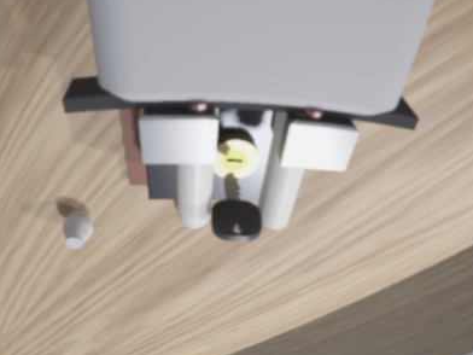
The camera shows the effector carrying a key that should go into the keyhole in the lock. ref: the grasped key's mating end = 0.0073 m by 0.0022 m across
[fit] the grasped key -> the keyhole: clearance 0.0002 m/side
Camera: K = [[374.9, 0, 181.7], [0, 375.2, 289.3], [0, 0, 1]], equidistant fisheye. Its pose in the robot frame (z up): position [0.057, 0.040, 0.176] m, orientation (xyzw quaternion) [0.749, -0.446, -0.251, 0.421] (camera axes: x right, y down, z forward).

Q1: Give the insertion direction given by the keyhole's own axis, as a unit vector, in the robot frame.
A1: [0.00, 0.00, -1.00]
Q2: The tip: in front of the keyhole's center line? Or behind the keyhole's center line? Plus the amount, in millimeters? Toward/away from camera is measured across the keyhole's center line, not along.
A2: behind, 1 mm
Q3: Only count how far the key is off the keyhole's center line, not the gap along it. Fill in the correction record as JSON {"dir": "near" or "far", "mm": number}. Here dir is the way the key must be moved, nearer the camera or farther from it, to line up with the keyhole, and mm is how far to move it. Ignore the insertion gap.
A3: {"dir": "near", "mm": 1}
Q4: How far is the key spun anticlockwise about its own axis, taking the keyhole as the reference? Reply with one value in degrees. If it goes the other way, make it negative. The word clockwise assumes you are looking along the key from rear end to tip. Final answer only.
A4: 0.4
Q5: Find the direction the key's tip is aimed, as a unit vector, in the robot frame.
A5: [-0.02, -0.03, -1.00]
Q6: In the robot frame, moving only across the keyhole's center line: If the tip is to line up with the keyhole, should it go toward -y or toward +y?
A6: -y
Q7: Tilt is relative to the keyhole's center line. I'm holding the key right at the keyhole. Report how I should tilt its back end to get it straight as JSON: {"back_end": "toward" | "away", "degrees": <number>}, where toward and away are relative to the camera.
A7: {"back_end": "away", "degrees": 2.0}
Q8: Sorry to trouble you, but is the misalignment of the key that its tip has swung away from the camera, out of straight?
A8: Yes
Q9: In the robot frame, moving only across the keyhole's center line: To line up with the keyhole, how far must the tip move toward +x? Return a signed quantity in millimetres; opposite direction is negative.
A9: 2
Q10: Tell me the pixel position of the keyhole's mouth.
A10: [234, 160]
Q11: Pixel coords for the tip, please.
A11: [231, 173]
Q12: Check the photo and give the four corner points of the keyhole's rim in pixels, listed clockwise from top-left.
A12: [226, 158], [242, 158], [242, 162], [226, 162]
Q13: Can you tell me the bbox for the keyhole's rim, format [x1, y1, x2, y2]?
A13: [226, 158, 242, 162]
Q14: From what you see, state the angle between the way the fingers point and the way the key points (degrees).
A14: 88.2°
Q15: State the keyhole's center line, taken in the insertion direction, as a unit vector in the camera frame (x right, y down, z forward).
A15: [0.00, -0.85, 0.52]
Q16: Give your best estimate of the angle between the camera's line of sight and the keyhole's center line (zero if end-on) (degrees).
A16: 39.5°
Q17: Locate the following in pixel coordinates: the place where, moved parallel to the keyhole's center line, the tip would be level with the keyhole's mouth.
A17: [229, 163]
